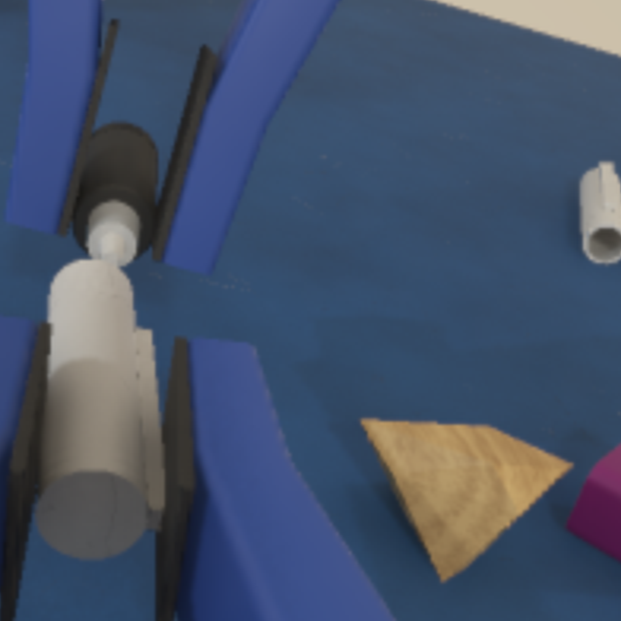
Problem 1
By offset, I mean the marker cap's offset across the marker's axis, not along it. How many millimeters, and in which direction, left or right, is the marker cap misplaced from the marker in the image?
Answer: 2.5 mm, left

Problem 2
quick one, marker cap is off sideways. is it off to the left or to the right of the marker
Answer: to the left

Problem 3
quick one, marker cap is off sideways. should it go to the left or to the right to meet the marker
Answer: to the right

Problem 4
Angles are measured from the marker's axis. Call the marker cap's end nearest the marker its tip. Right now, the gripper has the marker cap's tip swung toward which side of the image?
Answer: Left

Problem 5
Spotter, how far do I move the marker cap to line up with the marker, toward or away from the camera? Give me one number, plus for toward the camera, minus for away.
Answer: +1.0 mm

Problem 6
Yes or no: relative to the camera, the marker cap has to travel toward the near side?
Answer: Yes
